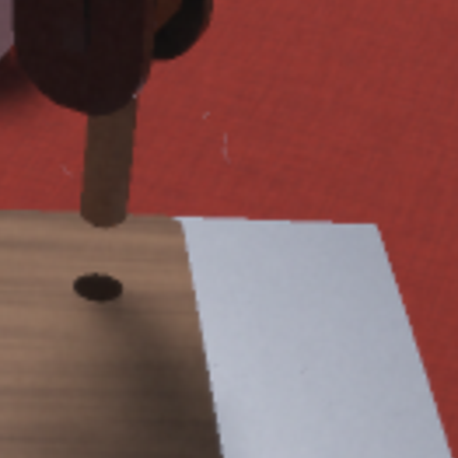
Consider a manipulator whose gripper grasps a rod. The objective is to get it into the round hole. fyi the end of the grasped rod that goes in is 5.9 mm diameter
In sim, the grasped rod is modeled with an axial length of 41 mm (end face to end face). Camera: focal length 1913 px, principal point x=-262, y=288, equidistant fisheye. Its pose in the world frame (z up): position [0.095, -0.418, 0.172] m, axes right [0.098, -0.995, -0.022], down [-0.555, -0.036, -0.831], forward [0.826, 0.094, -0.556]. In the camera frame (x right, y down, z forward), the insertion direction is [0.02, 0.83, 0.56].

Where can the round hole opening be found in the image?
x=98, y=287

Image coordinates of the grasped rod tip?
x=103, y=217

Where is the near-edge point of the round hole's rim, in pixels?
x=96, y=301

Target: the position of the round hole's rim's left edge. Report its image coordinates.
x=72, y=285

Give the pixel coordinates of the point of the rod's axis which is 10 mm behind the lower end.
x=108, y=150

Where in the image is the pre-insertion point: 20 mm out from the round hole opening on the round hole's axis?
x=111, y=148

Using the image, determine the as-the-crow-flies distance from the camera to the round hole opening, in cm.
24.1 cm

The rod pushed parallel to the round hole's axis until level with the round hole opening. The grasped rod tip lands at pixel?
x=97, y=281

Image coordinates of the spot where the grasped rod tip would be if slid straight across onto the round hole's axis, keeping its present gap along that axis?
x=104, y=223

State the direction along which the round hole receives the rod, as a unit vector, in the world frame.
[0.00, 0.00, -1.00]

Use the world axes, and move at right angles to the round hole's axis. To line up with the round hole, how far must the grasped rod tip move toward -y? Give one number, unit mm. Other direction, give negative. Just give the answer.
0.1

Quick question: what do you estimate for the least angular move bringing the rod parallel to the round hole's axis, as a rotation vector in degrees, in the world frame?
[1, 6, 0]

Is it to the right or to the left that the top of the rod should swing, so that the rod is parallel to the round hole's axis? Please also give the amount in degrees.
0°
